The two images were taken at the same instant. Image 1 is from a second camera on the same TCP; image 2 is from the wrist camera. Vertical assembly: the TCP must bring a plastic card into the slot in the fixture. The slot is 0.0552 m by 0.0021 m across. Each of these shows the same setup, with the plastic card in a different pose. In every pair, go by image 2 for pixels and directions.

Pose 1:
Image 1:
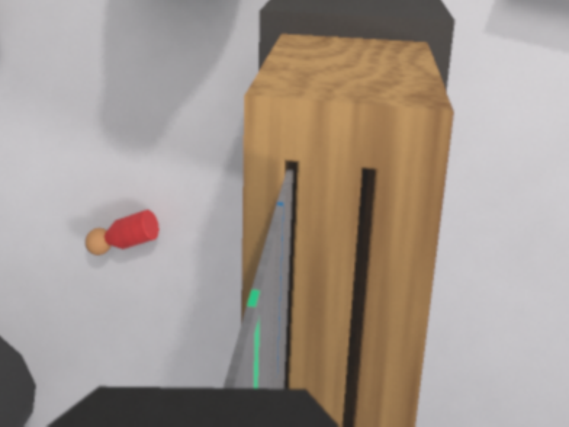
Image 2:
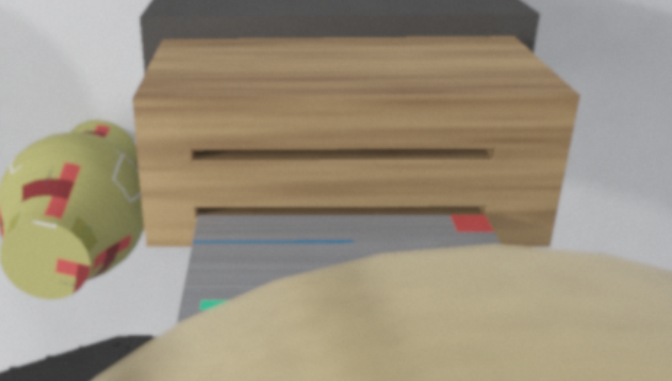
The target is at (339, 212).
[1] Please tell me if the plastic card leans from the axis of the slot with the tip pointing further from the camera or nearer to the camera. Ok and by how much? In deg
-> 0°
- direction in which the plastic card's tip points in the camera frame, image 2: [0.02, -0.48, 0.88]

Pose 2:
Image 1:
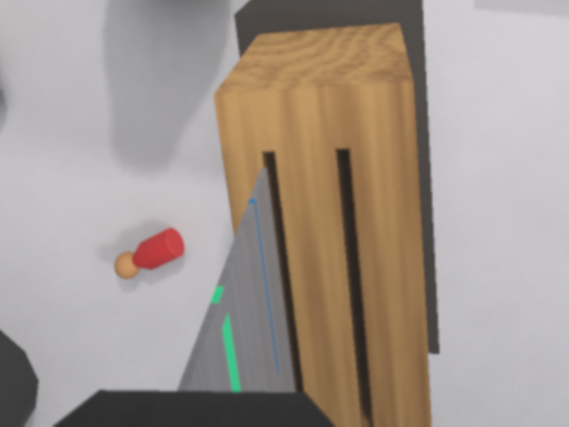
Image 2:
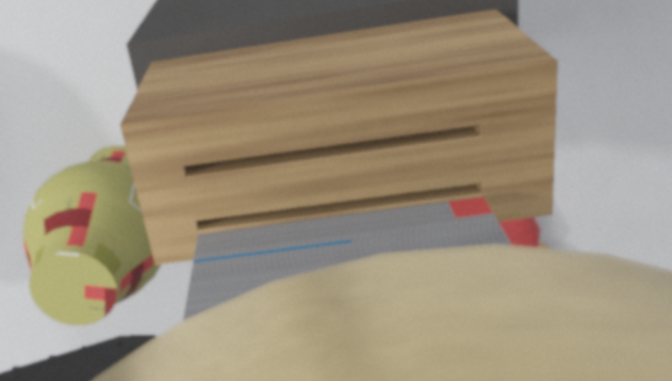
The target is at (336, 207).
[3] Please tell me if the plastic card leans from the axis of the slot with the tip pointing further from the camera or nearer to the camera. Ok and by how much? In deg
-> 0°
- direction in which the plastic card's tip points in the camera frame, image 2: [0.02, -0.48, 0.88]

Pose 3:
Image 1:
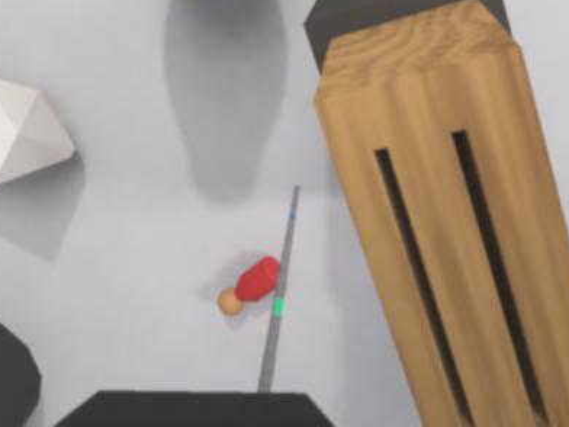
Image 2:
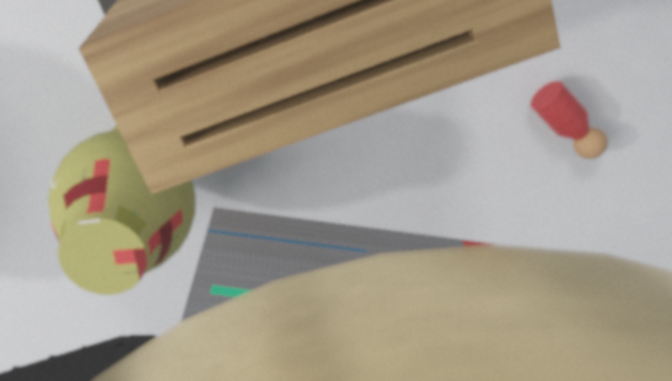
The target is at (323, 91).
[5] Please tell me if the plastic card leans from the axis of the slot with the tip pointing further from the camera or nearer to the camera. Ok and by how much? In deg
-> further, 4°
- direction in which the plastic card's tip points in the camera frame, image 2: [0.07, -0.44, 0.90]
